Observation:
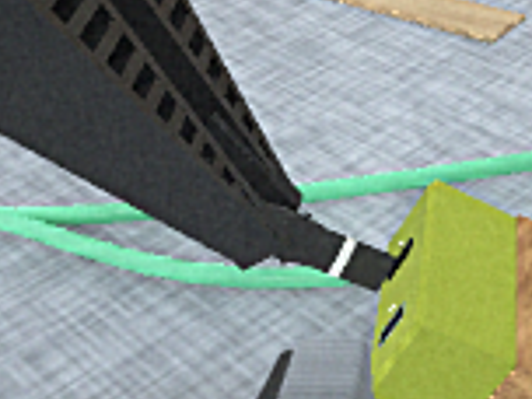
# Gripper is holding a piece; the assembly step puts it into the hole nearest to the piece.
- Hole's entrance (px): [399, 259]
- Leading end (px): [385, 274]
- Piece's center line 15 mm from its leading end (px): [335, 254]
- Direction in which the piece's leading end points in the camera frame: [0.87, 0.37, 0.32]
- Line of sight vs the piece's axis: 78°
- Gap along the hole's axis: 1 mm
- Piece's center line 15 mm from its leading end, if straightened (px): [336, 252]
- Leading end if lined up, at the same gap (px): [396, 258]
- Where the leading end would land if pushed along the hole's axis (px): [388, 275]
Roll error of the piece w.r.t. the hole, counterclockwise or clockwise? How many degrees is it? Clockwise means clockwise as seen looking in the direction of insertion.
Hard to tell from this view: somewhere between 13° clockwise and 21° counterclockwise. A closer look or another angle would help.
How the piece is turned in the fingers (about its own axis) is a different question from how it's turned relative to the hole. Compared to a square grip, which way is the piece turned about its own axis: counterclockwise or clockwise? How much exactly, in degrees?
Unclear from this view: probably between 10° clockwise and 24° counterclockwise. A closer look or another angle would help.
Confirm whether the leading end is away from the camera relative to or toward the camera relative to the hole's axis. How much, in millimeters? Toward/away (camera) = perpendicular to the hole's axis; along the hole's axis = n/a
Hard to tell from this view: probably between 2 mm toward and 14 mm away. I'd look again from closer, or from another side.
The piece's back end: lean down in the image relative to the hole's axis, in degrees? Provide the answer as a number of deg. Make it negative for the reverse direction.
2
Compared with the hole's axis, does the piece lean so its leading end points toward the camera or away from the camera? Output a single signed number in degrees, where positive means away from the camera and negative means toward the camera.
-2
